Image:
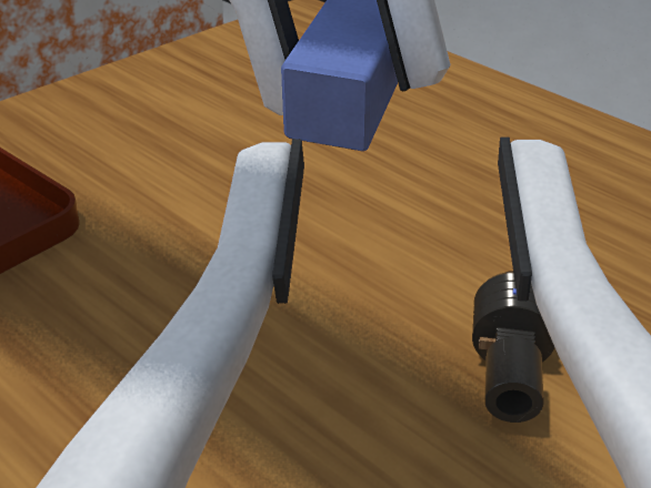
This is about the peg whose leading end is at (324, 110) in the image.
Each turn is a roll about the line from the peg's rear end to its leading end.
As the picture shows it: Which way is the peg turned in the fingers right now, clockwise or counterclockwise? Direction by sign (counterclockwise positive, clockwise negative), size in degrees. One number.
-22.8
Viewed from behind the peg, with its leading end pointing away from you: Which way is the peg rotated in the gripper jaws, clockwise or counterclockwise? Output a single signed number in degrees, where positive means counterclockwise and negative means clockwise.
22.8
